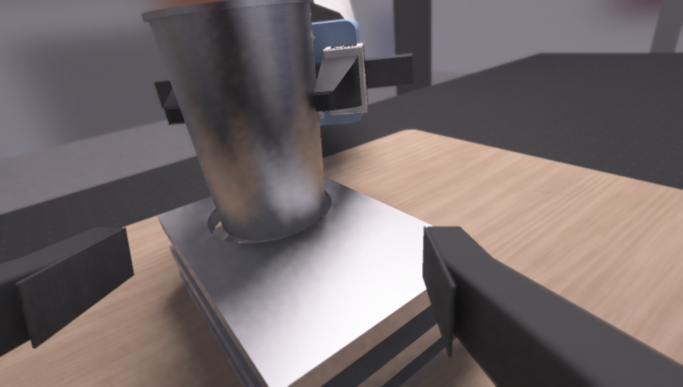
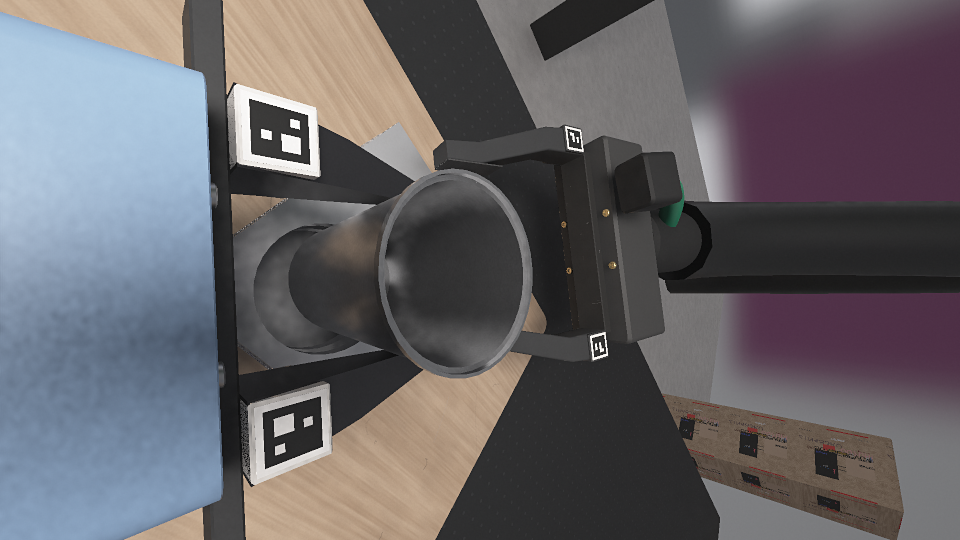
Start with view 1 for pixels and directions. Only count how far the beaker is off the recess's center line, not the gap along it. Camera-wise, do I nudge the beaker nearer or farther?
farther
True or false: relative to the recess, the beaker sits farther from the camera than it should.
False
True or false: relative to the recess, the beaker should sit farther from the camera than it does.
True
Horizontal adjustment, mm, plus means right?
-1.5 mm
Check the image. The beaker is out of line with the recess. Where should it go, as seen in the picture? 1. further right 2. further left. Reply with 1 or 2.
2
